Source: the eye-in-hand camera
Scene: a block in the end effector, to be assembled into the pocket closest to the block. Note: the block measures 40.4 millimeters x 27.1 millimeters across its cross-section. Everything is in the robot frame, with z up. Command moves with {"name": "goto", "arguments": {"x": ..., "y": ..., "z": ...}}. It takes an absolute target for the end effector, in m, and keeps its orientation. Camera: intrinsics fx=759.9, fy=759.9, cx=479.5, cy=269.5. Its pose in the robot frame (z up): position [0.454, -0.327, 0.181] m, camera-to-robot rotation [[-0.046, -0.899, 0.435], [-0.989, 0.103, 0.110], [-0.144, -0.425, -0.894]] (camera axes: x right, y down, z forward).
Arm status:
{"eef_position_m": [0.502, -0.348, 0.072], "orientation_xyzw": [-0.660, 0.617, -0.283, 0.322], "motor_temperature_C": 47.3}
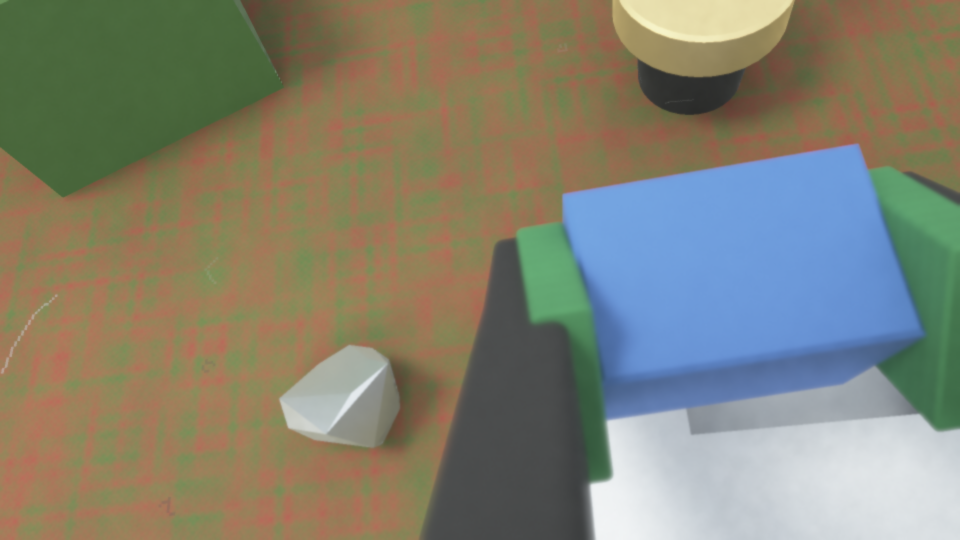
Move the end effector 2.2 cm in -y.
{"name": "goto", "arguments": {"x": 0.502, "y": -0.370, "z": 0.072}}
